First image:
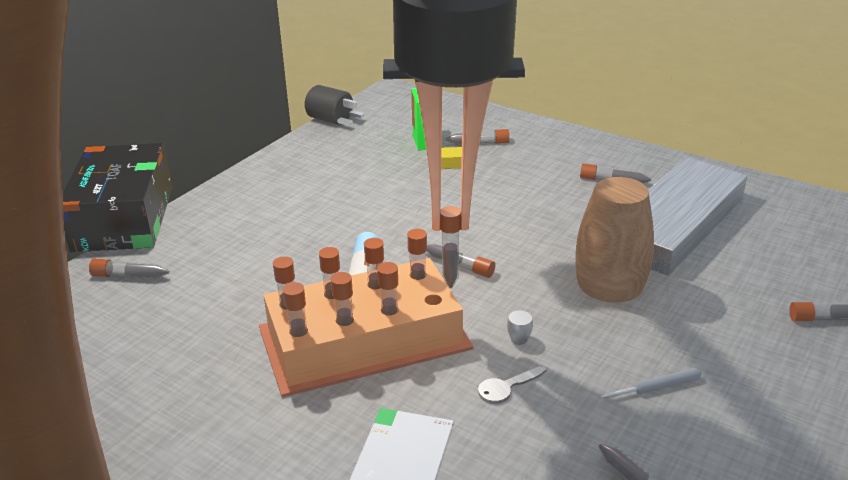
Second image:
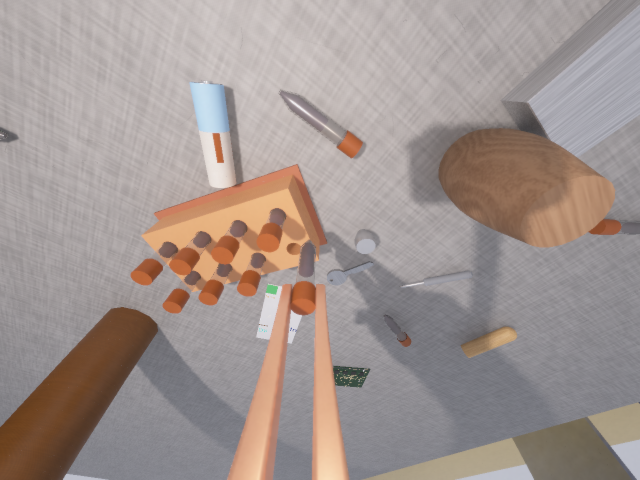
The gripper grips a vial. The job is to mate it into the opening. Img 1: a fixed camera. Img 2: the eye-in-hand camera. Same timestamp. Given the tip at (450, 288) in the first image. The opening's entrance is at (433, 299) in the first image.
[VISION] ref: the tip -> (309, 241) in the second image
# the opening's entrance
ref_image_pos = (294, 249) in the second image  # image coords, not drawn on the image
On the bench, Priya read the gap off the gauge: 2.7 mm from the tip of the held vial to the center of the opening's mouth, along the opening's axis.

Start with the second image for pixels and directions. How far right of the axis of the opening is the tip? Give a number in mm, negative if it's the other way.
11.6
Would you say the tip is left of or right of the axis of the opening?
Right
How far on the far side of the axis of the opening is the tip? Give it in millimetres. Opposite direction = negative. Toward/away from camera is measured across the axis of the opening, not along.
-12.5
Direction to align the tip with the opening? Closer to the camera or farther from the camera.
Farther
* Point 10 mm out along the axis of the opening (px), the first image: (433, 289)
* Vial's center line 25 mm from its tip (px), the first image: (450, 261)
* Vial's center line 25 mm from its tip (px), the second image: (307, 260)
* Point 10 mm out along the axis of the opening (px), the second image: (292, 256)
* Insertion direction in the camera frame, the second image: [0.02, -0.56, 0.83]
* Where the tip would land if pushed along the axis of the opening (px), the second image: (309, 239)
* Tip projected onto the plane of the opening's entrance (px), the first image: (450, 290)
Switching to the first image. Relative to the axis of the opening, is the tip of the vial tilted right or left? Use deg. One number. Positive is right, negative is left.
0
